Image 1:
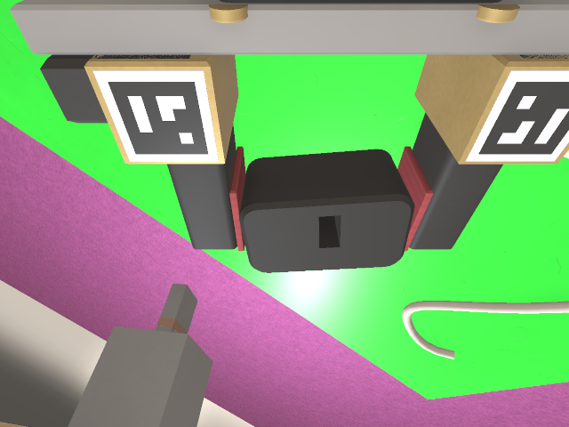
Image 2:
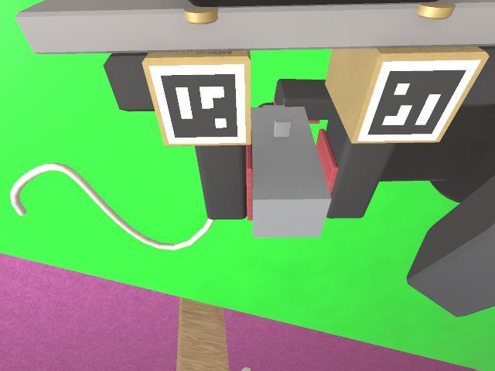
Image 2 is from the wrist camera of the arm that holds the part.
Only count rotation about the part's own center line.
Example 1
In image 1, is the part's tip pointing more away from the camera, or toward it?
away
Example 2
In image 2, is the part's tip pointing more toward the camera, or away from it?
away
